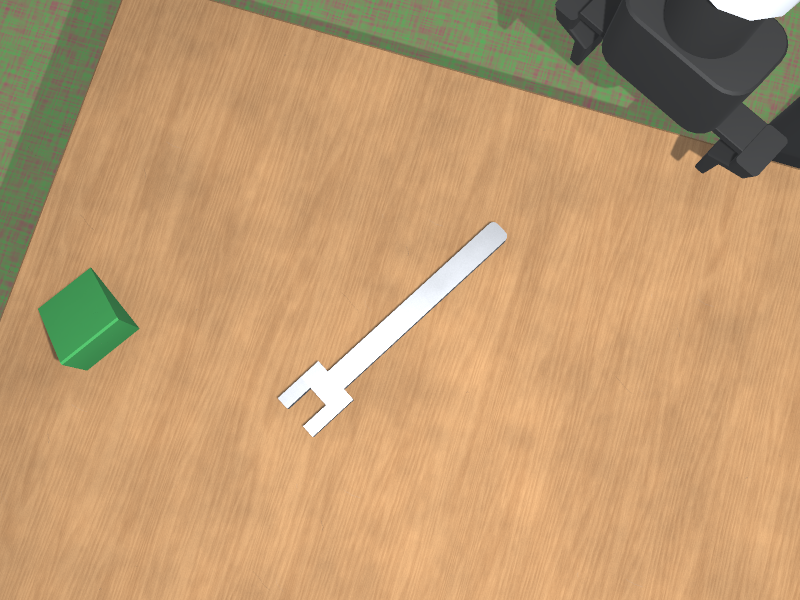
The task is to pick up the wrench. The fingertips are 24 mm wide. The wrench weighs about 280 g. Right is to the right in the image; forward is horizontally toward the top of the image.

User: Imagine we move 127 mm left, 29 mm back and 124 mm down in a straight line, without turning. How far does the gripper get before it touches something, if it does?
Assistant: About 156 mm
